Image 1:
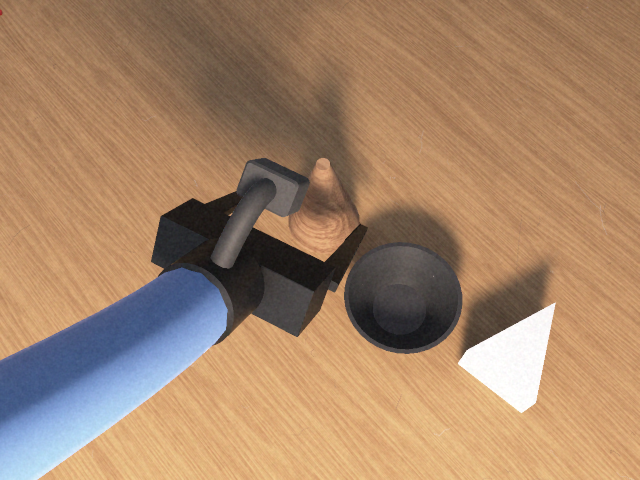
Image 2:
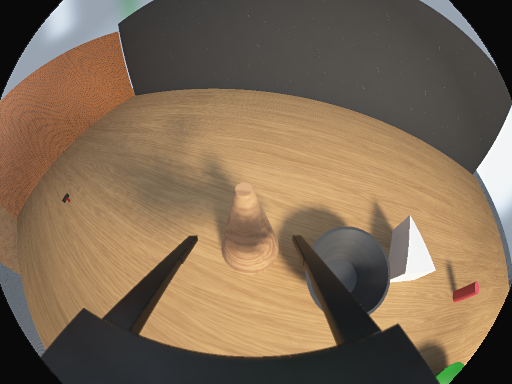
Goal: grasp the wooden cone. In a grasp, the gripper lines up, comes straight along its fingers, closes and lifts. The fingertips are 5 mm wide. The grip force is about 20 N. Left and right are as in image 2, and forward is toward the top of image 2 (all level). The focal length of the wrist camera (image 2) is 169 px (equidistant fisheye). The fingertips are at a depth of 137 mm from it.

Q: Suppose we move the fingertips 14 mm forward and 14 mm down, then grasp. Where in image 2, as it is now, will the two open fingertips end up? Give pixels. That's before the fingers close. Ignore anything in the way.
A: (204, 230) and (288, 230)

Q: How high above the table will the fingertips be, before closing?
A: 29 mm

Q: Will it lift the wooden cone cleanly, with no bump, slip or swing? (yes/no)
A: yes
